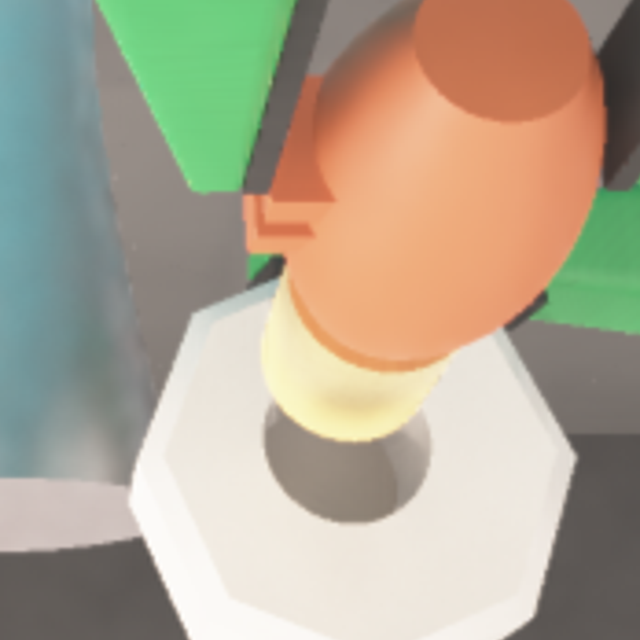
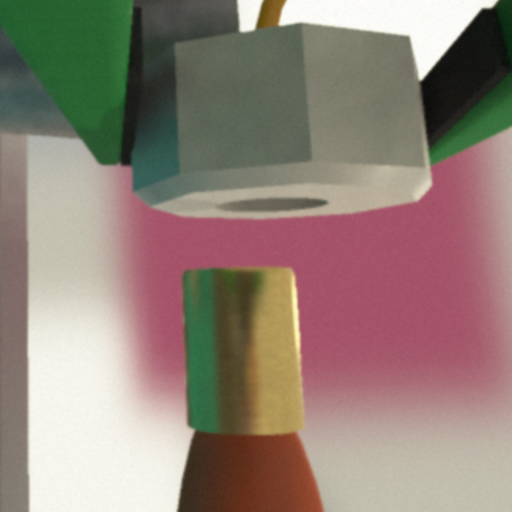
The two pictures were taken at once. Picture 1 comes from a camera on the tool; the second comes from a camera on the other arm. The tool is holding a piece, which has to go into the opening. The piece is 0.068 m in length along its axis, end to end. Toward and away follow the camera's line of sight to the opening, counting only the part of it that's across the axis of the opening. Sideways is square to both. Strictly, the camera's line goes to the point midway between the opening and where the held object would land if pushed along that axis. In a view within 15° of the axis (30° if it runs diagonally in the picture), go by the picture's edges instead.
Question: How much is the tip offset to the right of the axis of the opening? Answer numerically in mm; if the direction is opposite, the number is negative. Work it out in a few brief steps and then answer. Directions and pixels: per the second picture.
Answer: Tip at (236, 269), opening at (270, 205)
Gap along the axis ≈ 9.9 mm
Pushed straight in, it lands at (233, 207)
Its miss has a component of 37.5 px left
Scale that way ≈ 6.41 px/mm
Offset = 37.5 / 6.41 = 5.9 mm
Answer: -5.9
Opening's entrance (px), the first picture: (347, 439)
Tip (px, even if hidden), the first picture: (345, 358)
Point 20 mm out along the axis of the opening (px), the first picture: (379, 384)
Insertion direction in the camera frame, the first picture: [0.00, 0.44, 0.90]
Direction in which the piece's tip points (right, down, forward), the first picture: [0.00, 0.44, 0.90]
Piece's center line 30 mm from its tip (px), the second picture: (247, 475)
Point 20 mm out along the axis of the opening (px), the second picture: (279, 336)
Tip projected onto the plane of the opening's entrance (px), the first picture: (331, 386)
